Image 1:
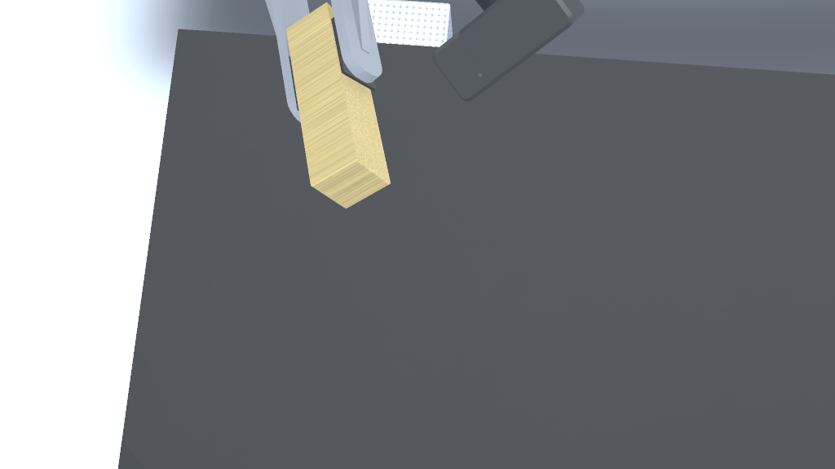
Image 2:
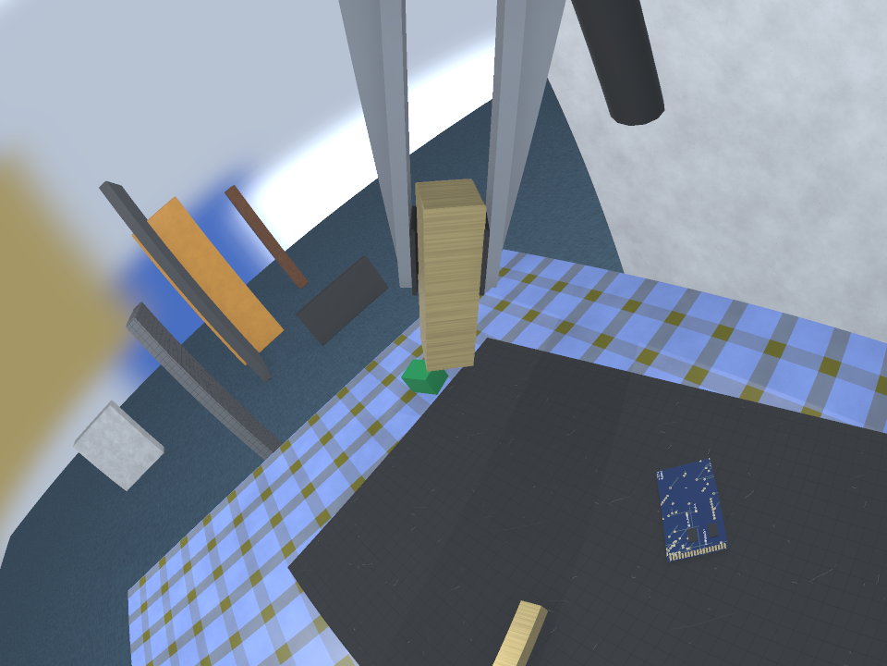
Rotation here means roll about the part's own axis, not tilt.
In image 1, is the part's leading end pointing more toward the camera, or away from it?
Toward
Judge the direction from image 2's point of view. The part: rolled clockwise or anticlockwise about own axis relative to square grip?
Anticlockwise
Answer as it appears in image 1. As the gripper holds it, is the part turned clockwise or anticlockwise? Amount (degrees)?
Clockwise, 9°
